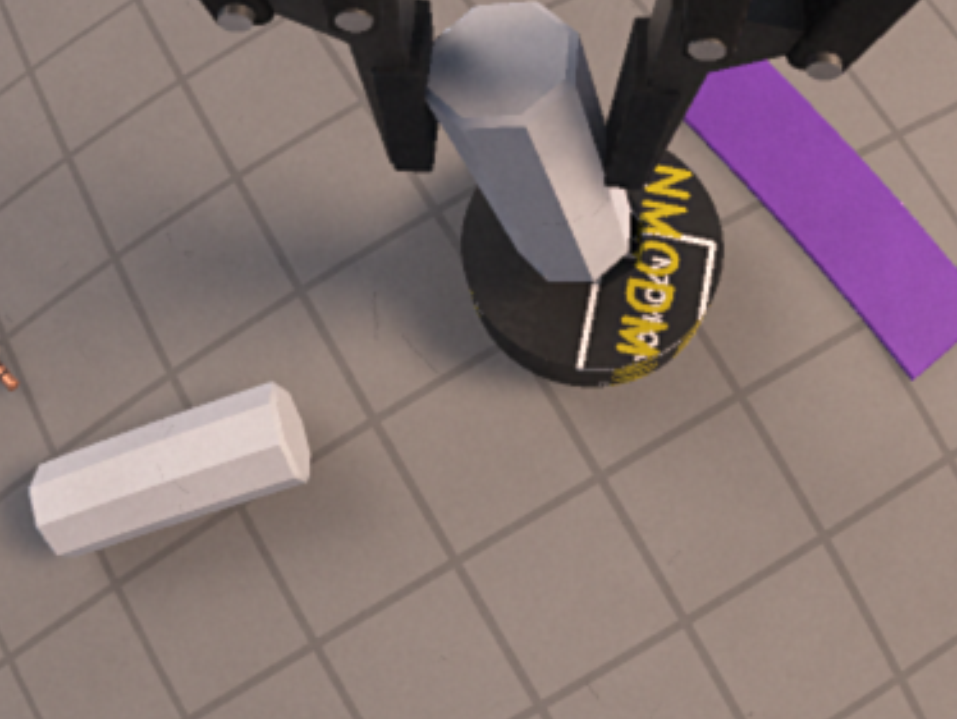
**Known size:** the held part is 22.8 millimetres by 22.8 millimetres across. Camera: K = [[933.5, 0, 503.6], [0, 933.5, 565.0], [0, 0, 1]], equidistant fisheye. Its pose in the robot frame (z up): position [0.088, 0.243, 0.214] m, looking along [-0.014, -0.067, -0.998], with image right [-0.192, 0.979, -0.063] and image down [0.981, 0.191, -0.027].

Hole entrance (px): (589, 231)
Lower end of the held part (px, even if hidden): (575, 232)
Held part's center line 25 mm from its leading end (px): (551, 178)
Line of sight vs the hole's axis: 22°
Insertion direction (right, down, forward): [0.06, 0.03, 1.00]
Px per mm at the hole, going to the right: 4.5
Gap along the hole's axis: 11.6 mm
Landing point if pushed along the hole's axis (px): (574, 252)

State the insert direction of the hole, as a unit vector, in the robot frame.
[0.00, 0.00, -1.00]

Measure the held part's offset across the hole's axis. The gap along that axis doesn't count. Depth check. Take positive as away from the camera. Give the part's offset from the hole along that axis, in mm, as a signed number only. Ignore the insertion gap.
-5.2

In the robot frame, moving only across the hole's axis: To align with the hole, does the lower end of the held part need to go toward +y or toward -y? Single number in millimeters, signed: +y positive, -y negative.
+2.4

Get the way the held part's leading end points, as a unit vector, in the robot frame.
[0.01, 0.18, -0.98]

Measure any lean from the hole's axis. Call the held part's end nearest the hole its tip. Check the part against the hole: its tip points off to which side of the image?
Right

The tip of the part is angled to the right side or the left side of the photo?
It is angled to the right side.

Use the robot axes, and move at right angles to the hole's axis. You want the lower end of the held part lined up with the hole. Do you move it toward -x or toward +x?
-x

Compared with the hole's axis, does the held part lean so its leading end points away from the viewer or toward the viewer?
Toward

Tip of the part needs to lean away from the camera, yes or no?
Yes
